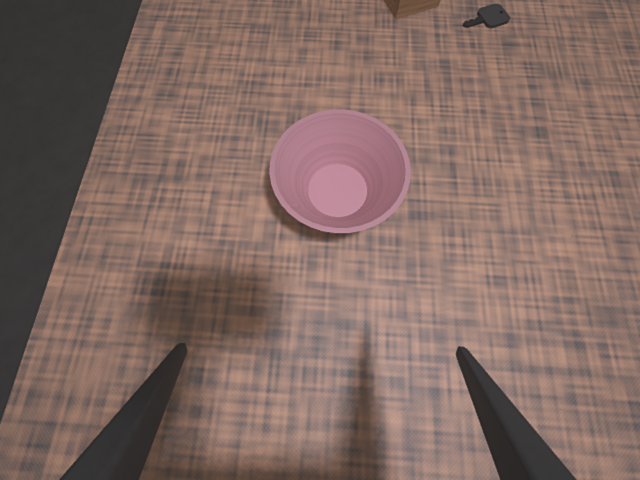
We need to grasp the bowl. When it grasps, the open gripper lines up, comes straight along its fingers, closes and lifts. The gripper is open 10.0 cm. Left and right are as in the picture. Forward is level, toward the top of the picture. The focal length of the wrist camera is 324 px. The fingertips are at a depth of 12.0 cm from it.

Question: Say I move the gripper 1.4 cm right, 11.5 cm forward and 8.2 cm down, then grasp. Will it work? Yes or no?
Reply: Yes

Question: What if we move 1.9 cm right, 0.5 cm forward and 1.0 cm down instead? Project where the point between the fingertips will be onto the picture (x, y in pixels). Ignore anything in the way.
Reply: [368, 336]

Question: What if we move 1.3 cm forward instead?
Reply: [321, 313]

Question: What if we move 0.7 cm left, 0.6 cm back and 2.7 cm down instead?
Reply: [304, 362]

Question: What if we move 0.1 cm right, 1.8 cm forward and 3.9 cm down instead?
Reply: [322, 310]
